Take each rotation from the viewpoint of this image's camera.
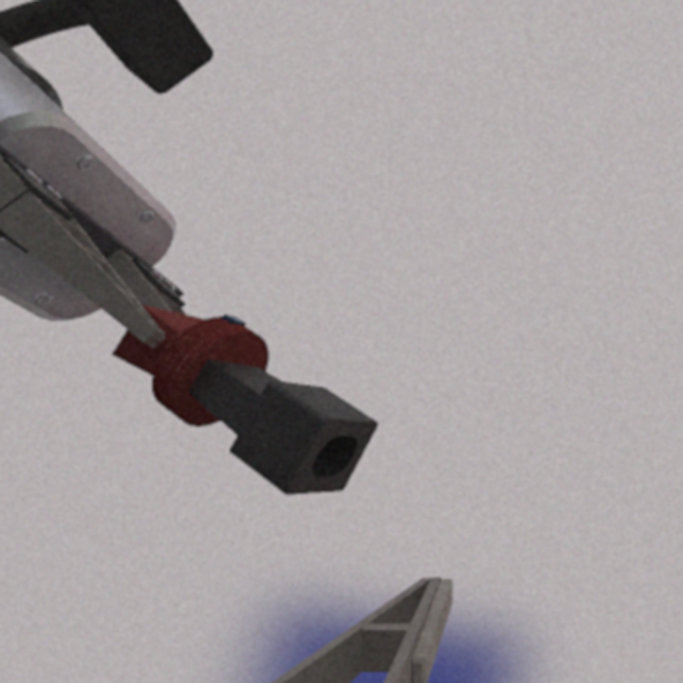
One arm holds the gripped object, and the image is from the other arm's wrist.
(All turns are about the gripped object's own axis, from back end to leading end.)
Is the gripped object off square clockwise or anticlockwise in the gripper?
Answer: Anticlockwise
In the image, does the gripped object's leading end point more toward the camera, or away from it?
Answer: Toward
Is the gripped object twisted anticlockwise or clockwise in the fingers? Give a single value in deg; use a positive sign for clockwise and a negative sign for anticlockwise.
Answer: -17
